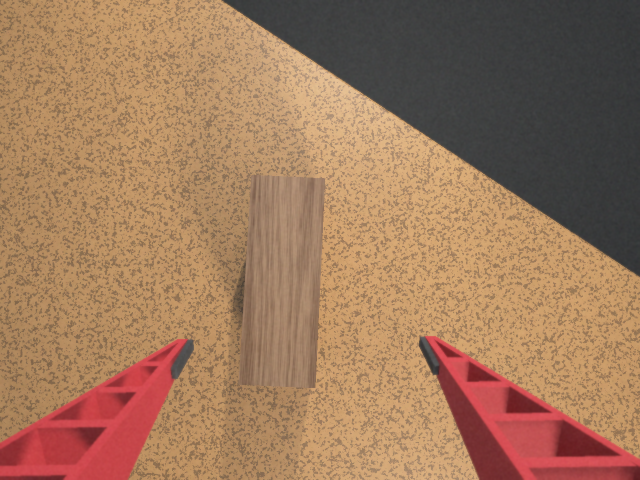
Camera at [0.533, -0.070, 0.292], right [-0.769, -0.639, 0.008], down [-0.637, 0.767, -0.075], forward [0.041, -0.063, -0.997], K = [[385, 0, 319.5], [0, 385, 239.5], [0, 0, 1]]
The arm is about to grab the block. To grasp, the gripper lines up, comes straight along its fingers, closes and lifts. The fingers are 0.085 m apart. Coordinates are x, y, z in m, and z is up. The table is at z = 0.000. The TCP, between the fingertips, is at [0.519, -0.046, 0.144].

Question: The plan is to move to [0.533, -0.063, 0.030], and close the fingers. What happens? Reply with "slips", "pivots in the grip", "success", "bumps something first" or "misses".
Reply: success

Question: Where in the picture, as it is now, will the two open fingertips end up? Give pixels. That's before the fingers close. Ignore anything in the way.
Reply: [247, 278] and [372, 276]

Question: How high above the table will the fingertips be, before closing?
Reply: 0.030 m
